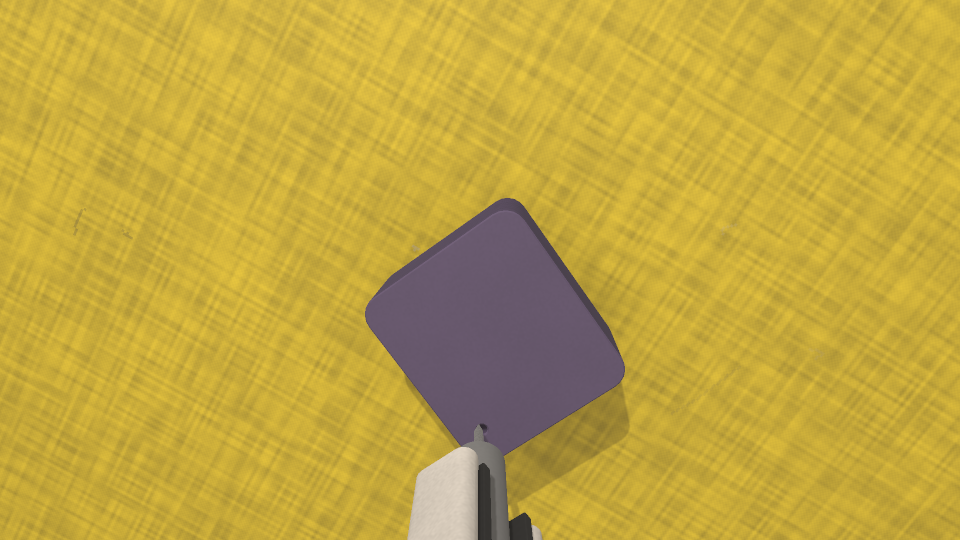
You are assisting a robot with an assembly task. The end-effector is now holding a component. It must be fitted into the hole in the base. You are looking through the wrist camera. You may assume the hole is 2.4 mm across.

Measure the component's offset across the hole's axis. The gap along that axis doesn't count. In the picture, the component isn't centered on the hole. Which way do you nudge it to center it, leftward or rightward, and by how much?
Rightward, 1.0 mm
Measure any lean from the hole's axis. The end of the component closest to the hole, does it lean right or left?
It leans left.
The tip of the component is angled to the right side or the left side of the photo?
It is angled to the left side.
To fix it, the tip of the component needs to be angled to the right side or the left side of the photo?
It needs to be angled to the right side.
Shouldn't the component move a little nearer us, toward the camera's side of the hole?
No
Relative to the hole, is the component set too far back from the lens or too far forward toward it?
Too far forward toward the lens, 3.0 mm.
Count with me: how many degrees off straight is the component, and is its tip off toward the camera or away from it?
4 degrees, toward the camera.
